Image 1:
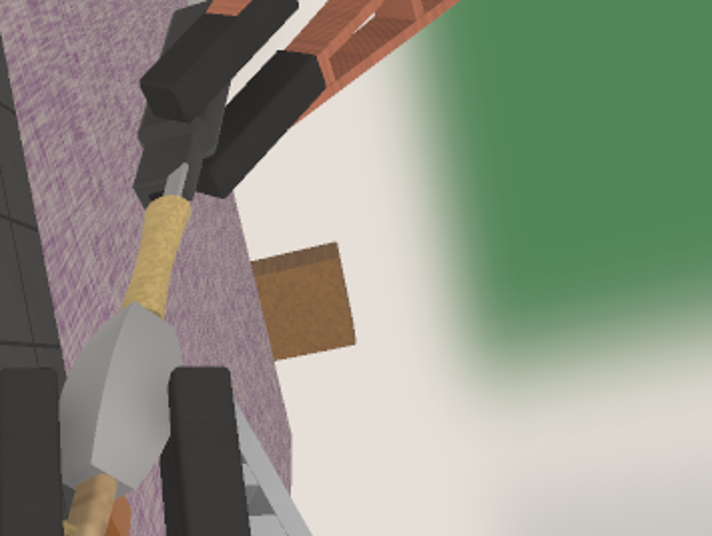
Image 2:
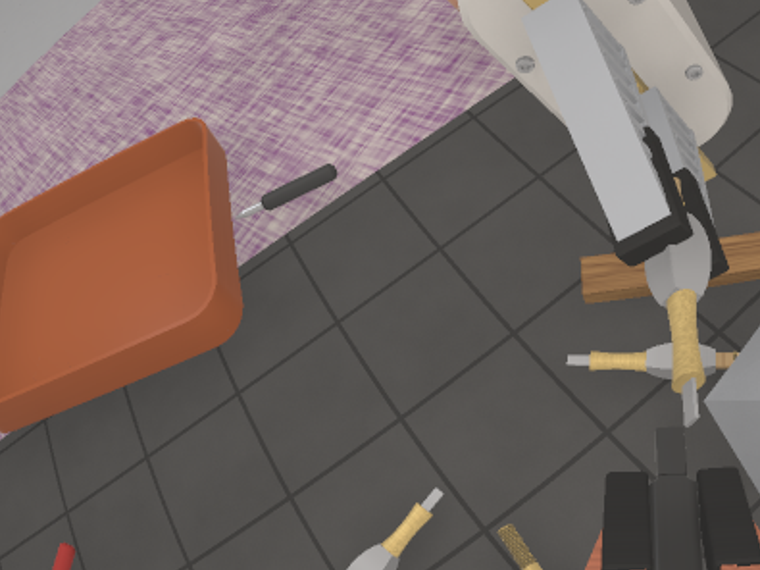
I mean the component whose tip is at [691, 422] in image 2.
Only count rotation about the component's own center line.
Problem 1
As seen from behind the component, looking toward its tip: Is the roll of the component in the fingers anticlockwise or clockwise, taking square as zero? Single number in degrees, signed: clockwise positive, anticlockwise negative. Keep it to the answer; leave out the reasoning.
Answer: 32.5

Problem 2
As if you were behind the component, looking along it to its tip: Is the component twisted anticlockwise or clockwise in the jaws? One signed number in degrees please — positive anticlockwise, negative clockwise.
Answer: -32.5

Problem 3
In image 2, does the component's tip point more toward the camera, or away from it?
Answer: toward
